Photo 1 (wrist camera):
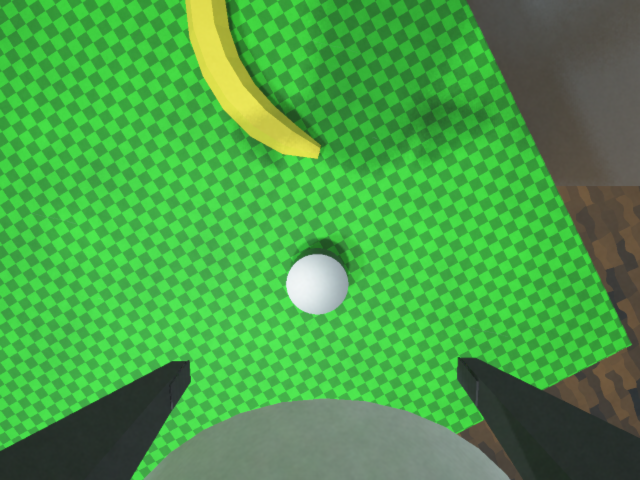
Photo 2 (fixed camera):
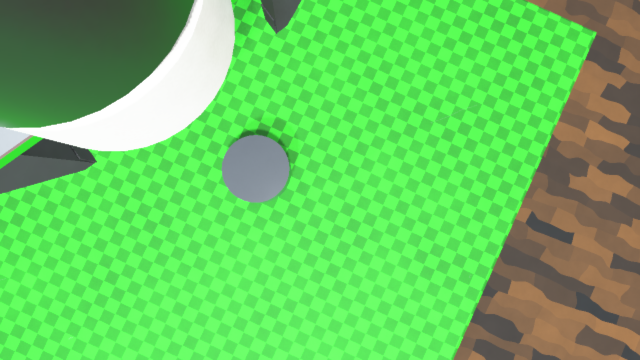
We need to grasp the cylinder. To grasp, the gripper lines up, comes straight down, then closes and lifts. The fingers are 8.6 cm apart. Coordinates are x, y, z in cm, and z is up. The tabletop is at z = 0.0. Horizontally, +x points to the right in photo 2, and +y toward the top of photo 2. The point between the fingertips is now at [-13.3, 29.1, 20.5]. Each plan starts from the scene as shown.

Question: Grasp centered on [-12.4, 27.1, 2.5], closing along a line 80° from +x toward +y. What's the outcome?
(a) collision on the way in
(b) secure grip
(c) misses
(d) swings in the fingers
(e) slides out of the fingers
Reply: b

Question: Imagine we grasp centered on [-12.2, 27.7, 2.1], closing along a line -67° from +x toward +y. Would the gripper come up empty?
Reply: No.

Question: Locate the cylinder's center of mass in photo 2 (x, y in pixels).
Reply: [257, 170]

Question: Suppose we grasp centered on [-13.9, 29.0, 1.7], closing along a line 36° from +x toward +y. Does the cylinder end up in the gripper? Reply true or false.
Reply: false

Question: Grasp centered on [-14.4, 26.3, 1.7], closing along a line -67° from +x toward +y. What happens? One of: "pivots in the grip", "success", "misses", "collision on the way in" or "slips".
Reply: slips

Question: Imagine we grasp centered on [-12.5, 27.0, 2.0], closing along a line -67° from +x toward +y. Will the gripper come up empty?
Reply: No.

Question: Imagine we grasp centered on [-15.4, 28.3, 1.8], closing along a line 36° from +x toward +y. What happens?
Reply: A finger catches its edge, and pushes it aside.

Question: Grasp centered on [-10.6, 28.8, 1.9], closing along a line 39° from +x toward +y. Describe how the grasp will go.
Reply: A finger hits the cylinder on the way in.
